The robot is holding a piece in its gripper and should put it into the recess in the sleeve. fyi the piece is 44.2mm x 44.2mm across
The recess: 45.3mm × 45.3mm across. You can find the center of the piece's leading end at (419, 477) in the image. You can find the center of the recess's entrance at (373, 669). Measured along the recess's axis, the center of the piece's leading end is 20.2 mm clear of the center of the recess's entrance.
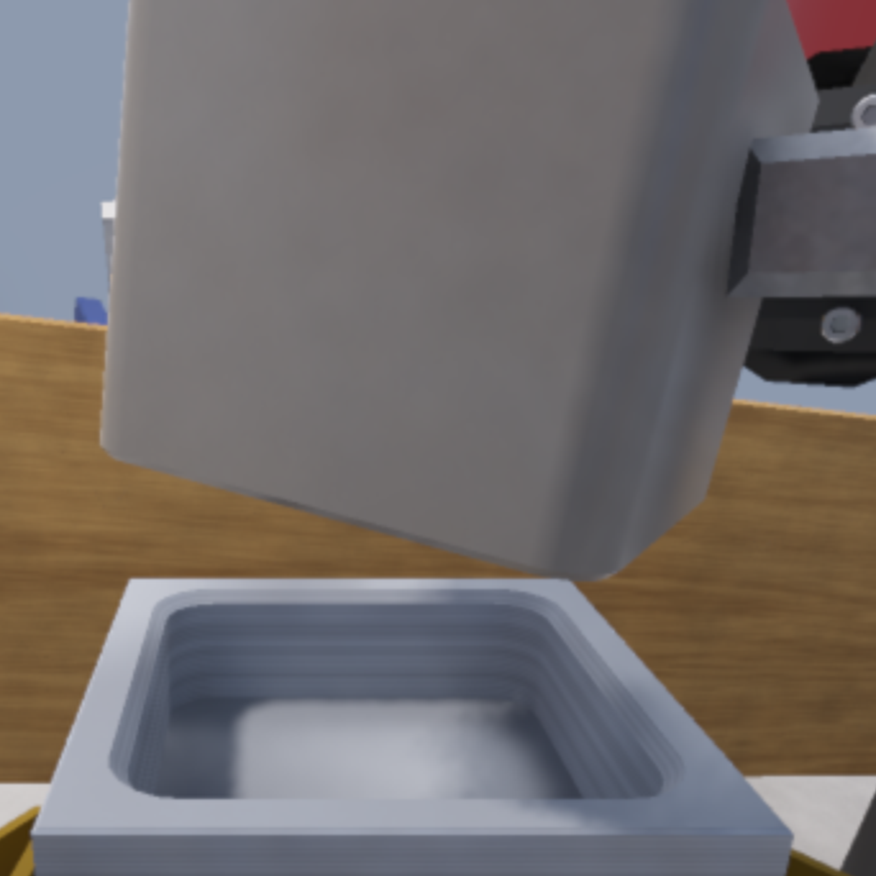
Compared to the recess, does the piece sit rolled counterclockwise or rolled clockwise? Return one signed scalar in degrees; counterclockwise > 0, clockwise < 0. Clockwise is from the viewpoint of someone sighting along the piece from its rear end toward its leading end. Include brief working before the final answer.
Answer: Across its leading end, its midline runs from (229, 431) to (658, 534)
Matched to the recess, that would run from (188, 448) to (646, 505)
So it's rolled about 32° clockwise
=> -32
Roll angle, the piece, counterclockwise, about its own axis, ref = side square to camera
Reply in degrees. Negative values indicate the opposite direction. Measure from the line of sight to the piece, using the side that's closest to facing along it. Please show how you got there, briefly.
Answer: Across its leading end, its midline runs from (229, 431) to (658, 534)
Square to the camera, that would run from (195, 441) to (659, 515)
So it's rolled about 22° clockwise
=> -22
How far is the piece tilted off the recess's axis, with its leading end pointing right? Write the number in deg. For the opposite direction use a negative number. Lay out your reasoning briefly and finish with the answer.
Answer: Leading end at (419, 477)
30 mm back along its center line: (485, 117)
If it were straight, that would be at (441, 113)
The difference has a component of 45.0 px right
At about 12.53 px/mm, that's 45.0 / 12.53 = 3.6 mm
Its rear end leans asin(3.6 / 30) = 7° that way, so its leading end points left
=> -7
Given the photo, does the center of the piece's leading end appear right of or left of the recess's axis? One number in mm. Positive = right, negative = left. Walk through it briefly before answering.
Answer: Leading end at (419, 477), recess at (373, 669)
Gap along the axis ≈ 20.2 mm
Pushed straight in, it lands at (408, 676)
Its miss has a component of 35.5 px right
Scale that way ≈ 10.06 px/mm
Offset = 35.5 / 10.06 = 3.5 mm
=> 3.5
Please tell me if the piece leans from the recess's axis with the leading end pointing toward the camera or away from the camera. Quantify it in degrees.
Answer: toward, 2 deg
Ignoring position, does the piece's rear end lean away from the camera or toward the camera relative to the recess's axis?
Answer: away
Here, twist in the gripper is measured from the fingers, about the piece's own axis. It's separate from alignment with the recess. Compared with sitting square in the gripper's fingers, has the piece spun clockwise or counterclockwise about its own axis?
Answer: counterclockwise
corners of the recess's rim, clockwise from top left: (169, 592), (537, 592), (688, 789), (117, 789)
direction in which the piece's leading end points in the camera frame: [-0.12, 0.93, 0.34]
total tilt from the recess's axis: 7 deg
